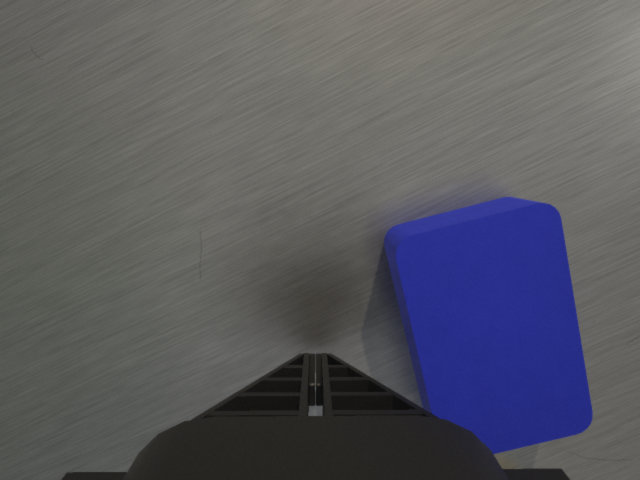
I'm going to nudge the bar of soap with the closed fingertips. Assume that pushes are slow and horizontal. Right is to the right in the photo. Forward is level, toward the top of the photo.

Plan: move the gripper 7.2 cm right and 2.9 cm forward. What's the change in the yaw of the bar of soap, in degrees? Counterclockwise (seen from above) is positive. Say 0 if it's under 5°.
-26
